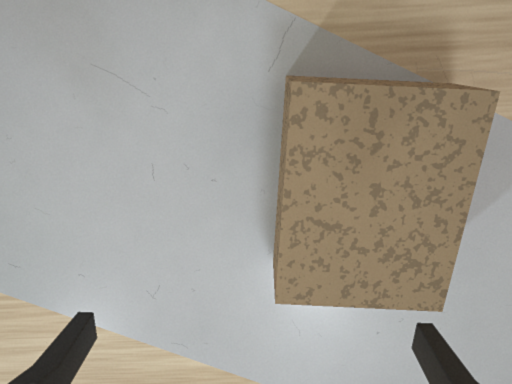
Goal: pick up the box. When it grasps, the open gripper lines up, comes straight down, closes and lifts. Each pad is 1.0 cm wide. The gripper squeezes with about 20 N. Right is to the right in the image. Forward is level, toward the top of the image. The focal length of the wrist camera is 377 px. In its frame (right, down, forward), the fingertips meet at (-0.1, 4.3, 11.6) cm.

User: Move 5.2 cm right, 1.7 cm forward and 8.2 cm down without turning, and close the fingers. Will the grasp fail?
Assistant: No

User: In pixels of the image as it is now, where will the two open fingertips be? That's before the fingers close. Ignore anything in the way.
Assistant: (264, 185) and (462, 191)
